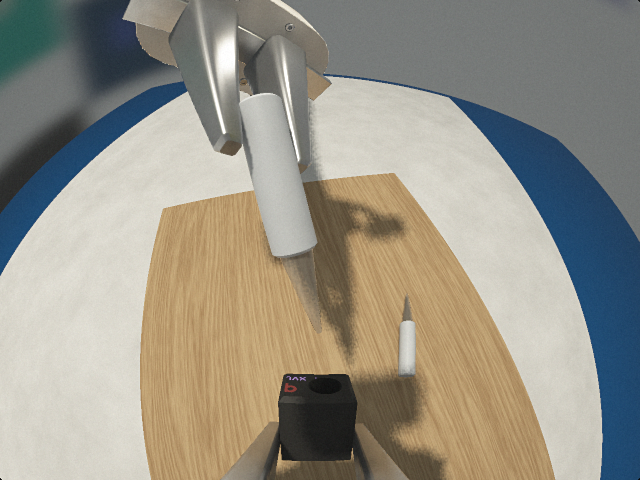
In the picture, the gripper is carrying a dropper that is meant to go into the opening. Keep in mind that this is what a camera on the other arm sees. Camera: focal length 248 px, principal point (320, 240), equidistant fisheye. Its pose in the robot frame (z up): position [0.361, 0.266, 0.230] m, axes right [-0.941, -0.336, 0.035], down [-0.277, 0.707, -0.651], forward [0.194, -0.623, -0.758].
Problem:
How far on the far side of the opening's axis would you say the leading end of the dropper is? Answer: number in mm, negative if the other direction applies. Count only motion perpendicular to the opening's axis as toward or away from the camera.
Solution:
-13
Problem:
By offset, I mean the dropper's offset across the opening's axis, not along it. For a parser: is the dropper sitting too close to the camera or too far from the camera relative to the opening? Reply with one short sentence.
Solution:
It is too close to the camera.
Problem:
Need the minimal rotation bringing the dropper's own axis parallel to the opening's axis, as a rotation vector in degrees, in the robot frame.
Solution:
[17, -4, -12]
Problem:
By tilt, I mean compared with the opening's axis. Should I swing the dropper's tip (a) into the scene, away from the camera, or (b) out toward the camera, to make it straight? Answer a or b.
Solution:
b
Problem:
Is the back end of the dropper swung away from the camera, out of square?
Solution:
No
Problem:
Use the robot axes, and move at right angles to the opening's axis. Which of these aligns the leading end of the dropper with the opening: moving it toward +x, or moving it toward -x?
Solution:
-x
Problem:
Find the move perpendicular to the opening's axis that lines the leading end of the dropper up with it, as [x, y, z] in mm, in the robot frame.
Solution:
[-0.8, -8.4, -9.9]
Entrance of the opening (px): (325, 385)
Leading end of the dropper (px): (319, 331)
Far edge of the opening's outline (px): (325, 377)
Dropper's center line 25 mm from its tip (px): (299, 266)
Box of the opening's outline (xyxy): [308, 377, 342, 394]
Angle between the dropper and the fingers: 32 degrees
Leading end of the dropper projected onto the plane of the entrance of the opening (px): (317, 401)
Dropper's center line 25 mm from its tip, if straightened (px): (321, 260)
